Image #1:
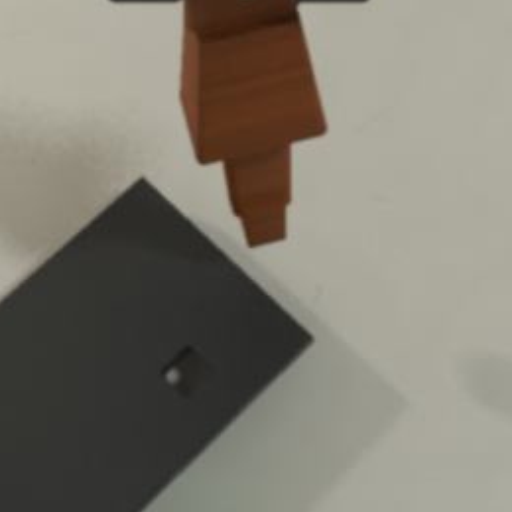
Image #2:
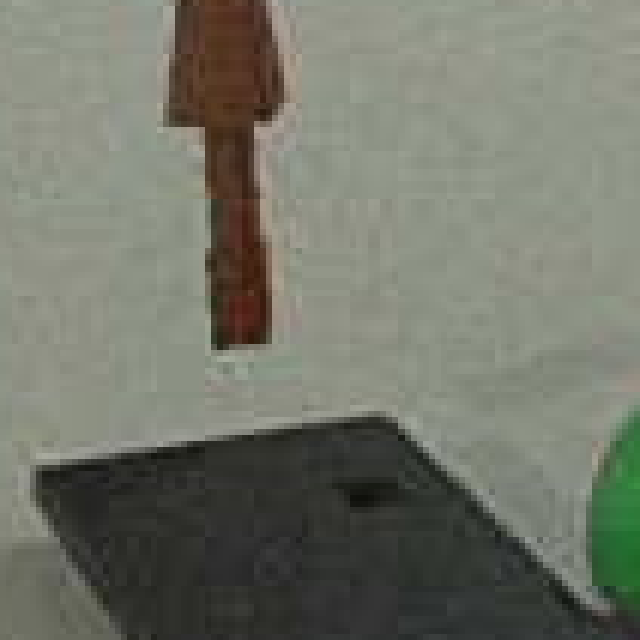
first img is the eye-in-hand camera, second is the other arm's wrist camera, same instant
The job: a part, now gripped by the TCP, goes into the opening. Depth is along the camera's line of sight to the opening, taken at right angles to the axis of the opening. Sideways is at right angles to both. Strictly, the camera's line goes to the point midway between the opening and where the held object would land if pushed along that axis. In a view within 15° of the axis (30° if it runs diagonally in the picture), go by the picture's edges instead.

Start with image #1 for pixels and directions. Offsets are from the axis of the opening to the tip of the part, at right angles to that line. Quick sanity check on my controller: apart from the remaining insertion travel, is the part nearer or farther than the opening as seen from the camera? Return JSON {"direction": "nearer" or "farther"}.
{"direction": "farther"}

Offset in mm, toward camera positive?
-16.2 mm

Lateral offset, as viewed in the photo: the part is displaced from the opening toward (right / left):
Right

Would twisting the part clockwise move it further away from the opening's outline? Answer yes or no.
Yes

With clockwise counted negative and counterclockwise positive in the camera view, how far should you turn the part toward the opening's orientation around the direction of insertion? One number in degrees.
+29°

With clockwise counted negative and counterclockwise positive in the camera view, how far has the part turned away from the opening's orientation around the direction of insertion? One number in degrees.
-29°

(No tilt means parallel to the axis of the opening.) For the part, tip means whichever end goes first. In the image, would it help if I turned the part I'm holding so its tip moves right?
Yes

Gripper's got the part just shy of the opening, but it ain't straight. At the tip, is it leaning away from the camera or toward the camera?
Toward

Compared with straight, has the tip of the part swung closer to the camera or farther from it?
closer

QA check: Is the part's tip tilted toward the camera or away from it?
The tip is tilted 5° toward the camera.
